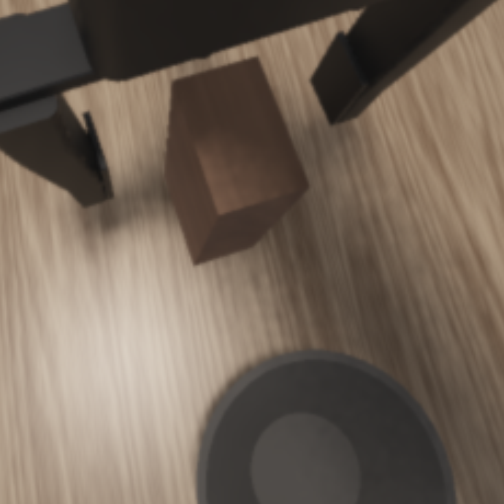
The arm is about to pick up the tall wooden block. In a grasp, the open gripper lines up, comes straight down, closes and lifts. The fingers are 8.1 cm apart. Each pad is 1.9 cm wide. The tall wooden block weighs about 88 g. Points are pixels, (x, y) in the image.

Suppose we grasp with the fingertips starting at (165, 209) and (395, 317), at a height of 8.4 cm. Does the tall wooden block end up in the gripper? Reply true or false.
false
